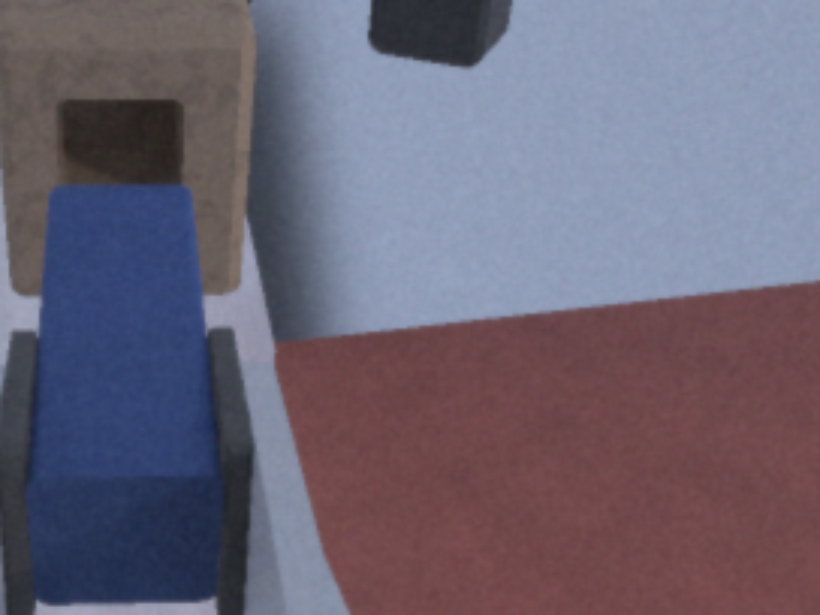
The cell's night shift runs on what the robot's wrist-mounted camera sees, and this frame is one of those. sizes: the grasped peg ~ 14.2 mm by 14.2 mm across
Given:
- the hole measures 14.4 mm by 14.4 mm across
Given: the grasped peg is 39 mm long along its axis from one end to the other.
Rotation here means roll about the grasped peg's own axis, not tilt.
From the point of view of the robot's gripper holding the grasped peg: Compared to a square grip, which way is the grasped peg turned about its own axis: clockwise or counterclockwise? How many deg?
0 deg
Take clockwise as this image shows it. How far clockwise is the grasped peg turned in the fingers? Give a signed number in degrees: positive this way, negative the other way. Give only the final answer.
0
